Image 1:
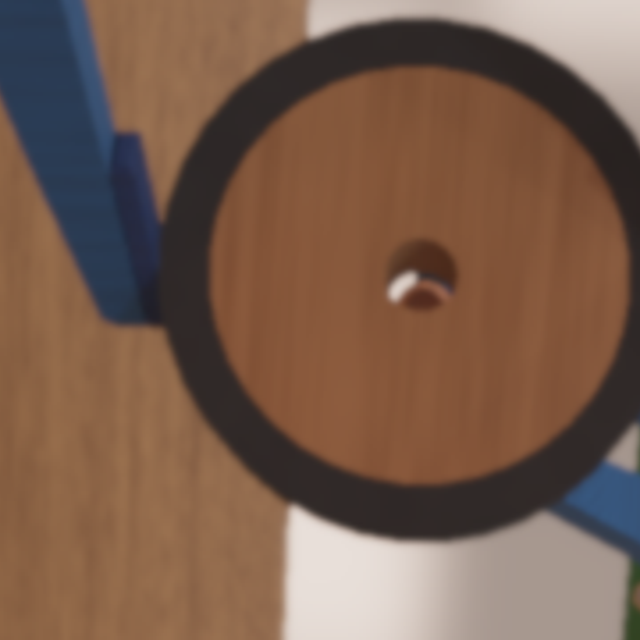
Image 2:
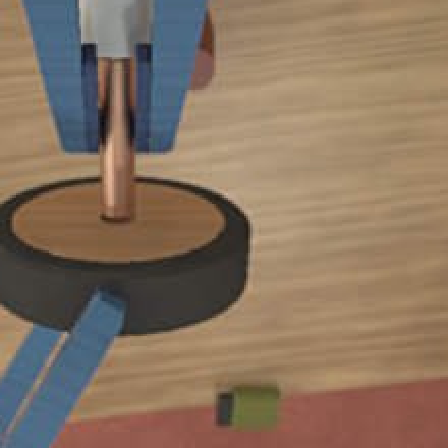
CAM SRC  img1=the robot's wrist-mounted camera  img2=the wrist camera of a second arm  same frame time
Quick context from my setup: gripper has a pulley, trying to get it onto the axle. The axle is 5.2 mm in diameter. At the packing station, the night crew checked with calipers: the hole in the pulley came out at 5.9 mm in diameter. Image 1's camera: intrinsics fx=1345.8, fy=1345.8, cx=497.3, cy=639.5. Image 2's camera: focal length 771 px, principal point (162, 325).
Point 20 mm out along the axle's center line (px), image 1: (424, 236)
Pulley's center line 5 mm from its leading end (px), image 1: (421, 290)
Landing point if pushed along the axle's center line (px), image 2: (118, 216)
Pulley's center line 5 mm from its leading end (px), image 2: (118, 246)
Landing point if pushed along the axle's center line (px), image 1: (421, 306)
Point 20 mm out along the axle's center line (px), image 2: (120, 326)
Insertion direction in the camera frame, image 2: [0.01, -0.87, -0.49]
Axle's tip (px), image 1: (424, 307)
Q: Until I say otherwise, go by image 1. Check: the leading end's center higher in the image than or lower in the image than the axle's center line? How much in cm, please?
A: 0.0 cm
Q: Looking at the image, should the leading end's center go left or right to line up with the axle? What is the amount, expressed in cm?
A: 0.0 cm
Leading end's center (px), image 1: (421, 306)
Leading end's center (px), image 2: (118, 217)
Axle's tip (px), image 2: (118, 216)
